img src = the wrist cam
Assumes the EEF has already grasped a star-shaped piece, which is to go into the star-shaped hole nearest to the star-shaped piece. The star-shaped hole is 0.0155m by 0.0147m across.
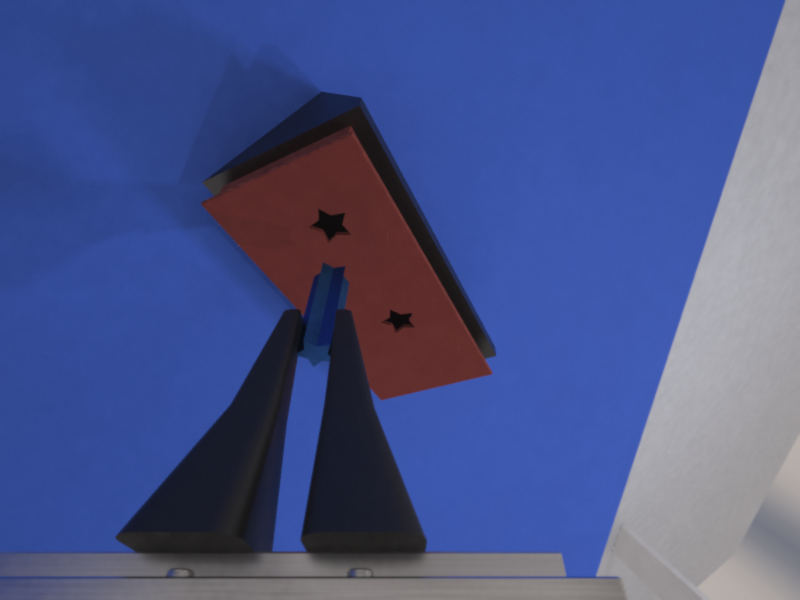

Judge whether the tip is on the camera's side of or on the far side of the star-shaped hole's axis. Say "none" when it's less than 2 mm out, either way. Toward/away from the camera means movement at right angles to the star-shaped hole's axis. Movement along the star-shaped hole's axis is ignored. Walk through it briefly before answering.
Tip at (332, 275), star-shaped hole at (330, 225)
Gap along the axis ≈ 15.3 mm
Pushed straight in, it lands at (338, 247)
Its miss has a component of 18.9 px away from the camera
Scale that way ≈ 2.16 px/mm
Offset = 18.9 / 2.16 = 8.7 mm
Answer: Far side
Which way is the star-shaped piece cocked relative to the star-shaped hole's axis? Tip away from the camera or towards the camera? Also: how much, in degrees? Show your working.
Tip at (332, 275)
30 mm back along its center line: (318, 341)
If it were straight, that would be at (318, 343)
The difference has a component of 1.1 px towards the camera
At about 2.08 px/mm, that's 1.1 / 2.08 = 0.5 mm
Its rear end leans asin(0.5 / 30) = 1° that way, so its tip points away from the camera
Answer: Away, 1°
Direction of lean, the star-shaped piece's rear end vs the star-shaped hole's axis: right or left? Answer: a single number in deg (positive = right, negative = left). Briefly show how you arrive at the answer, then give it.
Tip at (332, 275)
30 mm back along its center line: (318, 341)
If it were straight, that would be at (318, 343)
The difference has a component of 0.3 px left
At about 3.39 px/mm, that's 0.3 / 3.39 = 0.1 mm
Its rear end leans asin(0.1 / 30) = 0° that way
Answer: 0
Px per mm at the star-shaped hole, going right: 2.9
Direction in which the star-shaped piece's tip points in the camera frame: [0.04, -0.70, 0.72]
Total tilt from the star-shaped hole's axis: 1°
